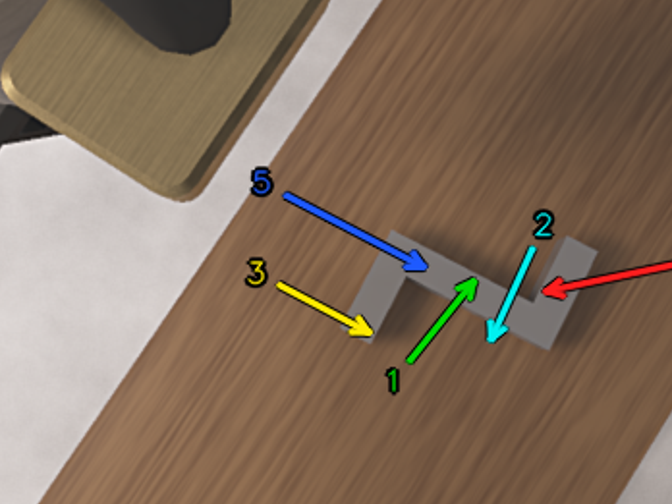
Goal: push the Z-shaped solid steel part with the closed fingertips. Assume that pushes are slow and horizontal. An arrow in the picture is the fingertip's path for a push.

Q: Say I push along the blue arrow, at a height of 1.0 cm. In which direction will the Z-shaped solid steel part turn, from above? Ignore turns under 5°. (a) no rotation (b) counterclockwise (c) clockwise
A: a
